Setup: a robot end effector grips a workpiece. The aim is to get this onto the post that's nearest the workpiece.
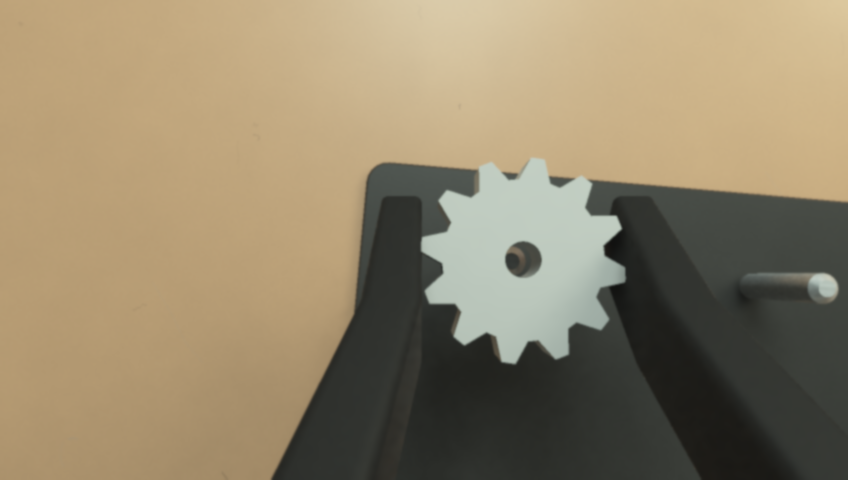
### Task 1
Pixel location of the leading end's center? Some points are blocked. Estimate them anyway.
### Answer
(514, 261)
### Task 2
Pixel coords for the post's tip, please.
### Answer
(511, 261)
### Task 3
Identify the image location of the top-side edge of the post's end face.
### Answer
(511, 252)
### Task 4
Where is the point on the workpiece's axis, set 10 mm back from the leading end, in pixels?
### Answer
(522, 259)
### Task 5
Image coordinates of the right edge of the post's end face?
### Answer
(519, 261)
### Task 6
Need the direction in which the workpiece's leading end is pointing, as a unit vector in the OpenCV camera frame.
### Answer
[0.00, 0.06, 1.00]
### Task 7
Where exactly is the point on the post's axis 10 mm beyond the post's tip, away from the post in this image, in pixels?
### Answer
(518, 260)
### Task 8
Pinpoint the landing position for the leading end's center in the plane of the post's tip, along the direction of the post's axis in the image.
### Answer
(511, 261)
